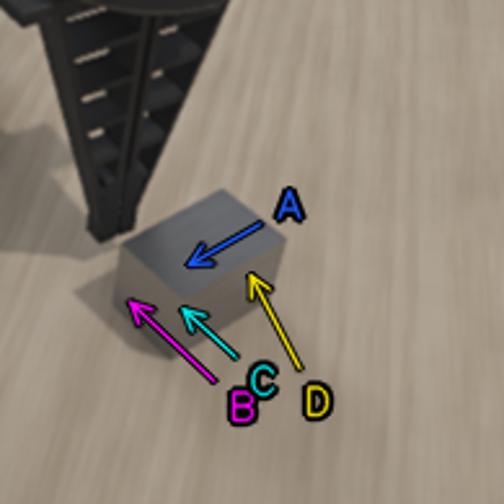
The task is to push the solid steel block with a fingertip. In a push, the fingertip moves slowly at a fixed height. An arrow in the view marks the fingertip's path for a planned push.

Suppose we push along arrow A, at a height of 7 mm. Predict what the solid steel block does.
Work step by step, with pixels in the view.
The push goes from (260, 224) to (189, 264).
In the view, it goes mostly left.
The center of mass is at (197, 272). Projected to the push's height, it's at (194, 289).
The push's line passes above the center of mass.
Pushing left, above the center of mass, turns it counterclockwise.
Answer: It slides, and turns counterclockwise by about 20° (seen from above).
